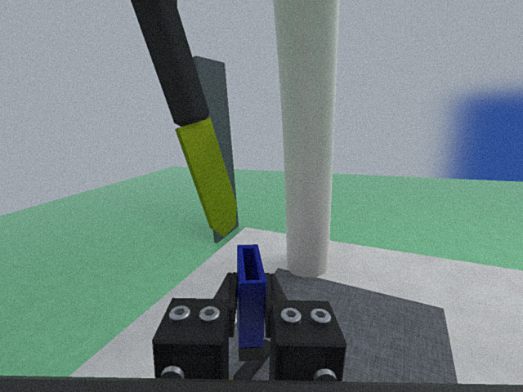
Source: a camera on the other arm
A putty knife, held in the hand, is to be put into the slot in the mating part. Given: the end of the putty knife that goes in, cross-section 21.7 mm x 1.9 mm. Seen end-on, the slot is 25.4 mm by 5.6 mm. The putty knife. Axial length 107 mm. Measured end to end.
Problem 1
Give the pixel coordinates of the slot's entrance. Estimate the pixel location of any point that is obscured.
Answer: (250, 261)
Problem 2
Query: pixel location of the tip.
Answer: (229, 230)
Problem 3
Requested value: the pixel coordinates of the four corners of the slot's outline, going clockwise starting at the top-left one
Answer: (242, 247), (253, 246), (259, 278), (245, 279)
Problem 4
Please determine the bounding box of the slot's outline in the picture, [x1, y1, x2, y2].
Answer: [242, 246, 259, 279]
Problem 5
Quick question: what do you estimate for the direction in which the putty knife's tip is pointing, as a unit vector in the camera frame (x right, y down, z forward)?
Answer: [0.26, 0.92, 0.31]
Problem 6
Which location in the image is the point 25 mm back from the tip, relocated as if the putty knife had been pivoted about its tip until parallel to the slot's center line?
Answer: (229, 179)
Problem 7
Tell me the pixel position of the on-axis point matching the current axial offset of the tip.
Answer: (250, 241)
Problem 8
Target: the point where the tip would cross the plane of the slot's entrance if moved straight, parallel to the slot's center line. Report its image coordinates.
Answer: (229, 248)
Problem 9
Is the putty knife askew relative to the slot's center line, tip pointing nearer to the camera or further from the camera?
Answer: Further
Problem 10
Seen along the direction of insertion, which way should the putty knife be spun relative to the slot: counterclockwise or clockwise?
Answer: It should be spun counterclockwise.
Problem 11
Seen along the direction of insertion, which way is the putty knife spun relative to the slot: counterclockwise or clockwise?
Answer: It's spun clockwise.
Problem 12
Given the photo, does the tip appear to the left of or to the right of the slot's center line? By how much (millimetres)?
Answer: 10 mm left
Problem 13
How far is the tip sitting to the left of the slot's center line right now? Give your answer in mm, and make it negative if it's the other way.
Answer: 10
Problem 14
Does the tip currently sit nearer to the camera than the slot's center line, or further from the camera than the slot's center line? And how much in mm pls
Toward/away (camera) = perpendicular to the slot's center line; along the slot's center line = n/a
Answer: 11 mm further
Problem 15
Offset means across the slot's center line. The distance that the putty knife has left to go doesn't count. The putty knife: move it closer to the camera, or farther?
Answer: Closer
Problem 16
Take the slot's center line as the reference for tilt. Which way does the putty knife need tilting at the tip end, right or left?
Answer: Left
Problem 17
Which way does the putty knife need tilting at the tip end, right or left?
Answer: Left
